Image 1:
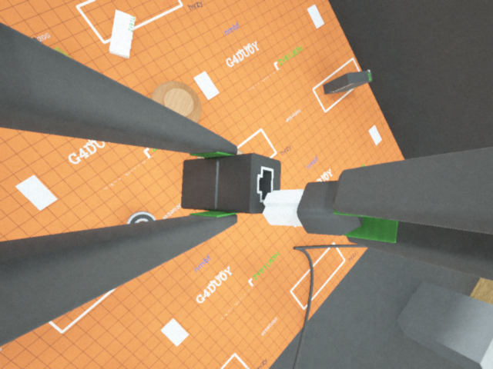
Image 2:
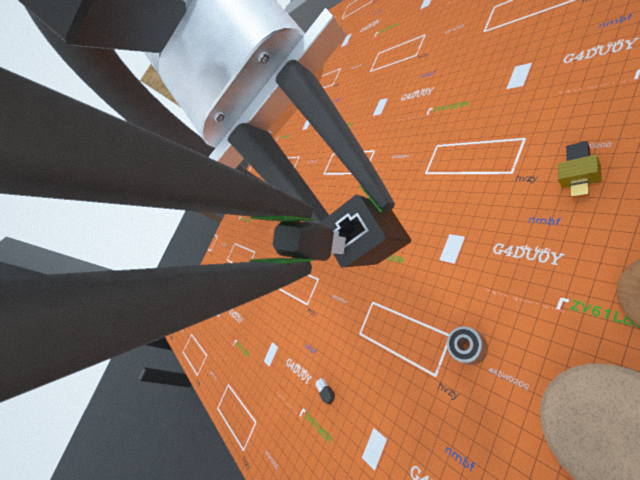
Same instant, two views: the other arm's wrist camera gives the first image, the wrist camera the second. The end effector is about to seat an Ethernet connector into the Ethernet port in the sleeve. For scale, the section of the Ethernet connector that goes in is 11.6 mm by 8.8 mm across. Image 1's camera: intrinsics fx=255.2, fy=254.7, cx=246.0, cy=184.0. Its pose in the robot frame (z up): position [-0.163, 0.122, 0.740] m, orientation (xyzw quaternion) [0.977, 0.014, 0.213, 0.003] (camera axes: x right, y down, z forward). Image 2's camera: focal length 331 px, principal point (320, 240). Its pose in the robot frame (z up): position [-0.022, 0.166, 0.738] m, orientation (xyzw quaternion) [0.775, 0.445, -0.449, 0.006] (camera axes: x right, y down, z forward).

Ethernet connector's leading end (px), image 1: (271, 207)
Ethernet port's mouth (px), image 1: (266, 185)
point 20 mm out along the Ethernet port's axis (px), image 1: (315, 184)
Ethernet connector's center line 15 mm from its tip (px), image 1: (307, 207)
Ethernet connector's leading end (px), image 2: (331, 244)
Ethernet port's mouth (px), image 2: (349, 231)
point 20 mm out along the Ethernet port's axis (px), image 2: (325, 228)
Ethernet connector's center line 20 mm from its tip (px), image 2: (306, 240)
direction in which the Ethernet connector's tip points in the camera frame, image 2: [0.47, 0.07, 0.88]
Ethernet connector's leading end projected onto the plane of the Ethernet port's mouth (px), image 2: (334, 244)
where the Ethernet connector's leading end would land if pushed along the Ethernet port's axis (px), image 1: (266, 207)
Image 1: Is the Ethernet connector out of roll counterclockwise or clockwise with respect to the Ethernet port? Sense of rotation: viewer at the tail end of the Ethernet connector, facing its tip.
clockwise
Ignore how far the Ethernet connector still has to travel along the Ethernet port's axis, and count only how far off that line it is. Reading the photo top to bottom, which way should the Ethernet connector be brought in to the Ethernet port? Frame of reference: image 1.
Toward the top
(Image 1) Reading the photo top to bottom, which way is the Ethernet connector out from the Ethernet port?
Toward the bottom
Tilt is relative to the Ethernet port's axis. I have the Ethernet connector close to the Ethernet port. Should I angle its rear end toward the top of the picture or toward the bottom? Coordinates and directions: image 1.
Bottom
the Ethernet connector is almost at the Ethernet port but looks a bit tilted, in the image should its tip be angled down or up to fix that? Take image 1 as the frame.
its tip should be angled up.
